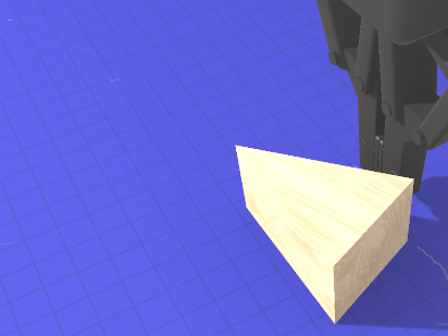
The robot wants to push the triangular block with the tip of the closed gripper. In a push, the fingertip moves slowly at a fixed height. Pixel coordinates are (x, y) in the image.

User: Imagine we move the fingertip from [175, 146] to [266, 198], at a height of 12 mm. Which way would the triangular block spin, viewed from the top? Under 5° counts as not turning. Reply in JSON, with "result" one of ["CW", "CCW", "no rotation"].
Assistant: {"result": "no rotation"}
